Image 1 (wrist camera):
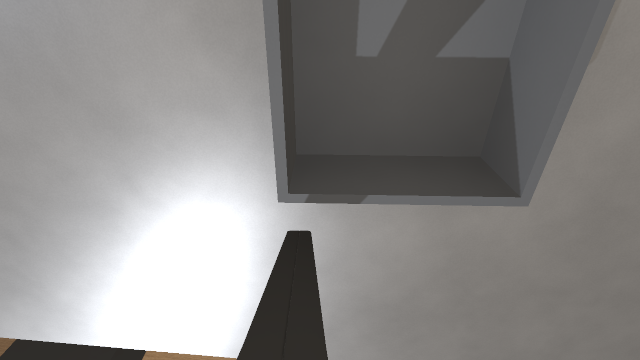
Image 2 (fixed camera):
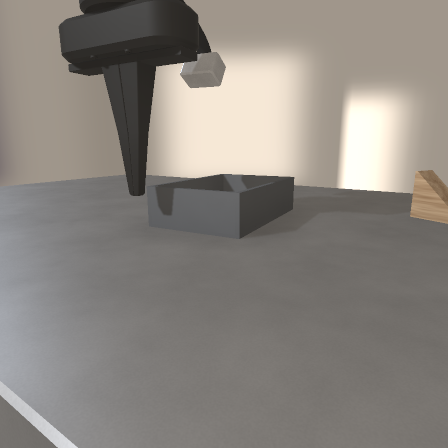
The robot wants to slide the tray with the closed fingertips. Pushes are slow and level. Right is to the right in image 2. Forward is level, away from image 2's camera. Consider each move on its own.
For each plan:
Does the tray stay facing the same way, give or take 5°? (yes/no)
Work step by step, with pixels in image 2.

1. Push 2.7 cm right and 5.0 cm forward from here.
Center of mass: (228, 204)
Path: (137, 195) to (177, 187)
Looking along the push, its line passes 3.9 cm left of the center of mass.
Pushing on the left turns it clockwise.
Answer: no

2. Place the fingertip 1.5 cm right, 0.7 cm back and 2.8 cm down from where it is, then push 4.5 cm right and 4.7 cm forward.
Center of mass: (228, 204)
Path: (154, 229) to (210, 217)
Looking along the push, its line passes 0.1 cm right of the center of mass.
That leaves almost no lever to turn it.
Answer: yes

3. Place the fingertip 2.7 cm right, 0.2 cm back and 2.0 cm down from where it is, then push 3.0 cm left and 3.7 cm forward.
Center of mass: (228, 204)
Path: (170, 219) to (144, 210)
Looking along the push, its line passes 7.8 cm left of the center of mass.
Pushing on the left turns it clockwise.
Answer: no

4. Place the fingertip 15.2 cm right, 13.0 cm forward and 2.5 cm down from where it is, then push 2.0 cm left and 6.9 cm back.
Center of mass: (228, 204)
Path: (289, 199) to (282, 210)
Looking along the push, its line passes 5.2 cm left of the center of mass.
Pushing on the left turns it clockwise.
Answer: no

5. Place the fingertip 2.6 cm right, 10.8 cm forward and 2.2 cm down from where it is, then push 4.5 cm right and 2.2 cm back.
Center of mass: (228, 204)
Path: (183, 200) to (222, 203)
Looking along the push, its line passes 2.0 cm left of the center of mass.
Pushing on the left turns it clockwise.
Answer: no
